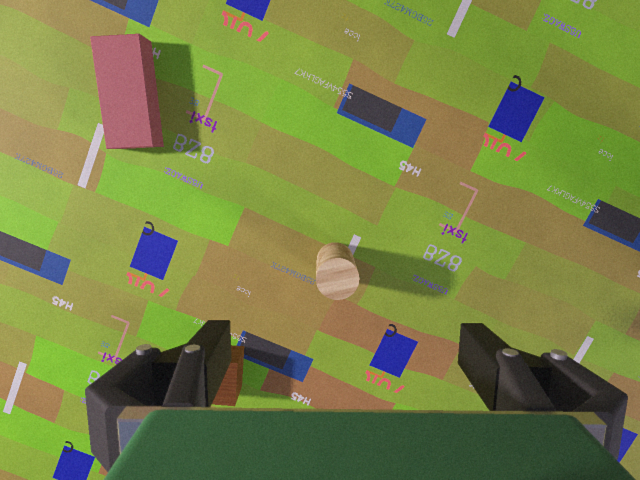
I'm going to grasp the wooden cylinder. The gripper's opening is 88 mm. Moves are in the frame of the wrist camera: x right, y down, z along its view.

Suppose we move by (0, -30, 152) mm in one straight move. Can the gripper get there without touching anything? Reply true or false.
true
